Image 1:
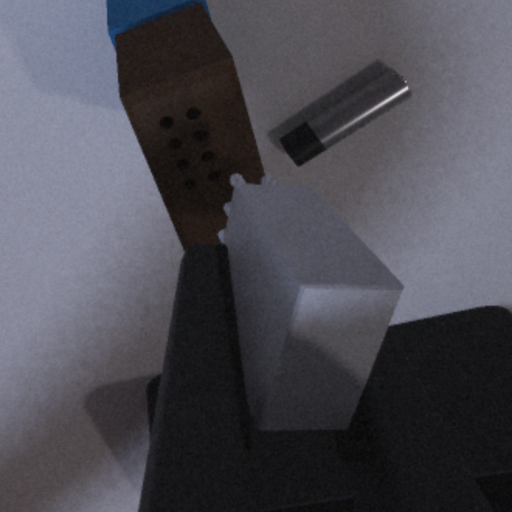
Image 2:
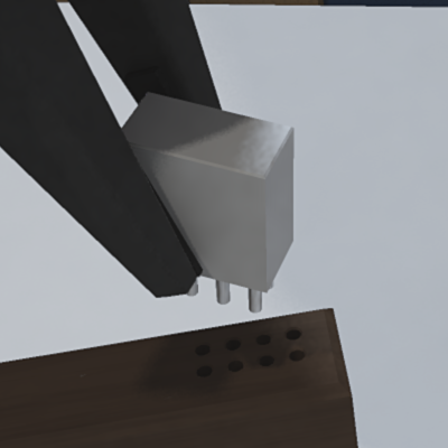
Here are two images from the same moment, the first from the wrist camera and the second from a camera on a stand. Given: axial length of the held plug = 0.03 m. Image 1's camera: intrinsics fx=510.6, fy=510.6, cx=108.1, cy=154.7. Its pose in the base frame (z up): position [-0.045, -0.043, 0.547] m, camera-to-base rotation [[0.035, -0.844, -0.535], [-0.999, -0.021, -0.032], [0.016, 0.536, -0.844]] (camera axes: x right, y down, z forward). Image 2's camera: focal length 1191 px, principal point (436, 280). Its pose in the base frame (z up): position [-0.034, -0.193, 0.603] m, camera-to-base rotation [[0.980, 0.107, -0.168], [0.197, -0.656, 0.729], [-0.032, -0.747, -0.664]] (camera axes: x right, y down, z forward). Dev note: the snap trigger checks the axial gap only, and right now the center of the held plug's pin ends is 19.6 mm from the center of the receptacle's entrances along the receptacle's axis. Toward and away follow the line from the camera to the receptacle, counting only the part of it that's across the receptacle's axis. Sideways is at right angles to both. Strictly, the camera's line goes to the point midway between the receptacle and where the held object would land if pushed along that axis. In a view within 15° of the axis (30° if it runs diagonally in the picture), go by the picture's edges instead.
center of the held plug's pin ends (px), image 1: (242, 221)
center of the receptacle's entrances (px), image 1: (191, 151)
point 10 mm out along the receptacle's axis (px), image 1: (200, 181)
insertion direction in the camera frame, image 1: [-0.02, -0.54, 0.84]
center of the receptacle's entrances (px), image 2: (249, 351)
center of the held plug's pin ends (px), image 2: (213, 283)
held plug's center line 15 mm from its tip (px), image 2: (209, 212)
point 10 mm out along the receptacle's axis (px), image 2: (240, 307)
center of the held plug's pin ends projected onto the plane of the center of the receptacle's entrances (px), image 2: (232, 373)
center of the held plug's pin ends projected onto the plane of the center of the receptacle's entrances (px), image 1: (218, 156)
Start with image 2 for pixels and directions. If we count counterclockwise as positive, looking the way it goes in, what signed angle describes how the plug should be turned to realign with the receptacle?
27°
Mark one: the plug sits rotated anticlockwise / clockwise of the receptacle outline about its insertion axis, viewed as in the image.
clockwise
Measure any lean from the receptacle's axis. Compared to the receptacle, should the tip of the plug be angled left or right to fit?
Right.
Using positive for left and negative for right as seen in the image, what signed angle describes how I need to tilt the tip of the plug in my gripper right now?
-6°
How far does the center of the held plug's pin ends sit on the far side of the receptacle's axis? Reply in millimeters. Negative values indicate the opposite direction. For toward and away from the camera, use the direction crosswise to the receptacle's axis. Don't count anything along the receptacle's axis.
-4
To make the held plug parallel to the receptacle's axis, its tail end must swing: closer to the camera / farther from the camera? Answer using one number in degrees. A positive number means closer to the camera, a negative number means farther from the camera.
-7
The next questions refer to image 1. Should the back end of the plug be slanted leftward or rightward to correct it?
It should be slanted leftward.
